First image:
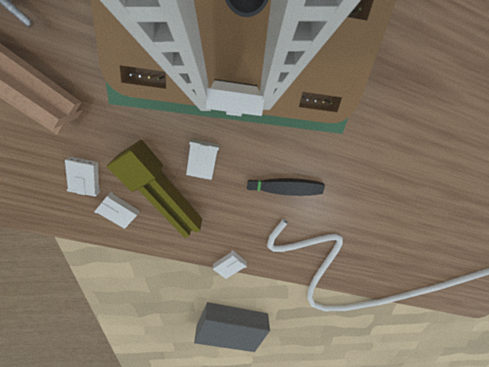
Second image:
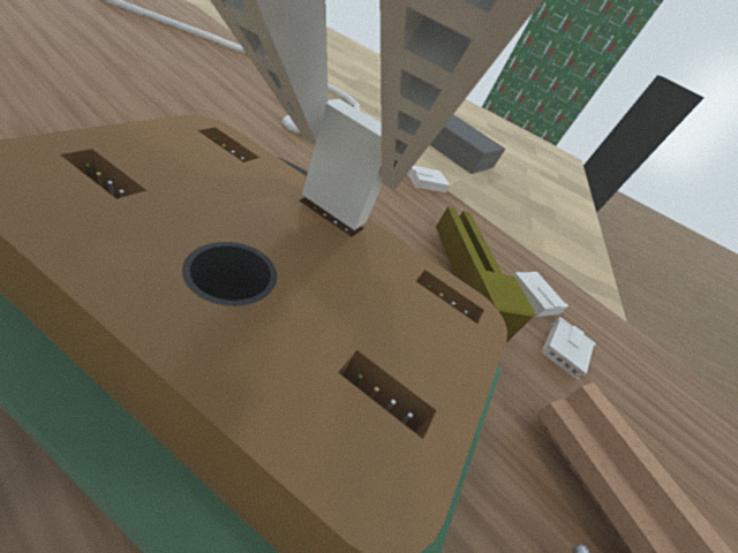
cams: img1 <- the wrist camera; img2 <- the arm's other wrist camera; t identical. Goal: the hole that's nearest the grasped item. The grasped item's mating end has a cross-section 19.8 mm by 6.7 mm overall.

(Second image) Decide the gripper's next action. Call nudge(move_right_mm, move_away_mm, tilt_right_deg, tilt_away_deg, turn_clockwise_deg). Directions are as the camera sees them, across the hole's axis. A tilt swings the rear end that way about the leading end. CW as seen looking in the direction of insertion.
nudge(-0.1, 0.1, 0, 0, 0)
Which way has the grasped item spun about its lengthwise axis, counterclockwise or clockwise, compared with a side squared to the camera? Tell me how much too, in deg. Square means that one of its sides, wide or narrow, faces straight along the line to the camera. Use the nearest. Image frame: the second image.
Clockwise, 25°
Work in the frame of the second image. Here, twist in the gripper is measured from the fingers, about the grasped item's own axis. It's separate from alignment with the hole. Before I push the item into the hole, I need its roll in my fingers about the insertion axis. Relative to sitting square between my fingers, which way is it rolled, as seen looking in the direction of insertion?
Clockwise
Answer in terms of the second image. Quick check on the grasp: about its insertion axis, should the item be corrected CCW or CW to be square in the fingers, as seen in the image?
CCW
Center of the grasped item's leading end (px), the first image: (234, 90)
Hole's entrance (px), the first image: (235, 90)
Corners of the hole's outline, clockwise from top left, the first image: (214, 78), (257, 85), (254, 101), (213, 95)
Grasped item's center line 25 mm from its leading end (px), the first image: (235, 101)
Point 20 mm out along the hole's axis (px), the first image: (235, 97)
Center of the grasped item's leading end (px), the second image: (333, 209)
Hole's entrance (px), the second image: (331, 214)
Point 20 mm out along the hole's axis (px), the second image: (352, 155)
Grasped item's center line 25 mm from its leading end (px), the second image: (361, 130)
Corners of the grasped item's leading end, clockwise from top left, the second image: (301, 195), (315, 188), (365, 222), (354, 230)
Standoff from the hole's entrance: 2.1 mm
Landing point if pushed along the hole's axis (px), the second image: (332, 214)
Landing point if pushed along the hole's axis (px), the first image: (234, 90)
